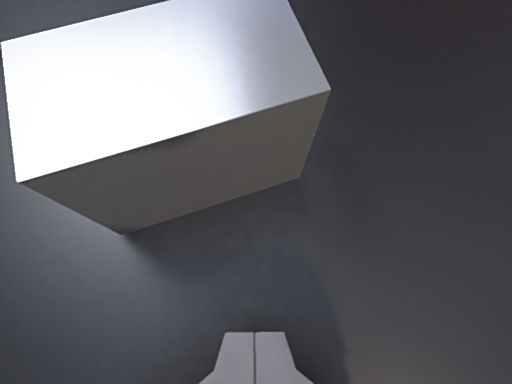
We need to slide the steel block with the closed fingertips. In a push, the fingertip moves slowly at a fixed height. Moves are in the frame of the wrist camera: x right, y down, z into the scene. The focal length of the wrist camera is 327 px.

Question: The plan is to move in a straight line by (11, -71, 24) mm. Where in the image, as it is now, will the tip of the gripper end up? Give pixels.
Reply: (283, 128)

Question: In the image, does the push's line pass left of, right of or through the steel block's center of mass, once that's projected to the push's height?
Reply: Right of it

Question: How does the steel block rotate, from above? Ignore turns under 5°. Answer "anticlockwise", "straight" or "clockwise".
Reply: anticlockwise
